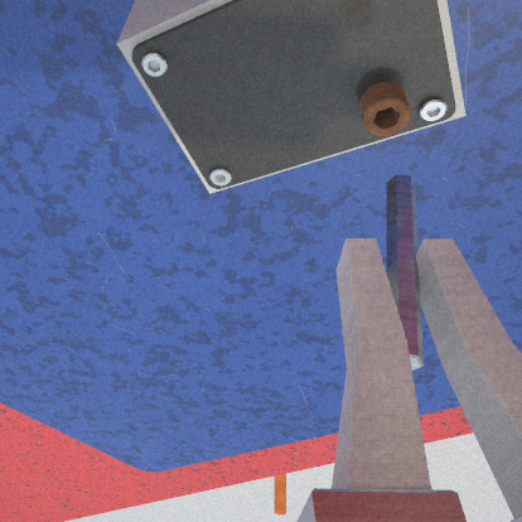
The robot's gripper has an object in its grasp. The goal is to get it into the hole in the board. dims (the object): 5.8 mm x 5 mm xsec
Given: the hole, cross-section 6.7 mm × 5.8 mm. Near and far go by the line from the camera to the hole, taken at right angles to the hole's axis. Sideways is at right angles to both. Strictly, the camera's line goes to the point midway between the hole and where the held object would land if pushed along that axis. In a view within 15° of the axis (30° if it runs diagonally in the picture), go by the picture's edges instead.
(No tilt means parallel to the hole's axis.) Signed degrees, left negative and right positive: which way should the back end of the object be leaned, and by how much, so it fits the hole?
+7°
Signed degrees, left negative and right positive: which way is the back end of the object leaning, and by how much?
-7°
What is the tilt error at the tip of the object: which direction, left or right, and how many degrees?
Right, 7°
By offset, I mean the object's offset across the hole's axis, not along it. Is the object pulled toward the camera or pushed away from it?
pulled
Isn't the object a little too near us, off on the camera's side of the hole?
Yes
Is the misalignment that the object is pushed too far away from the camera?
No
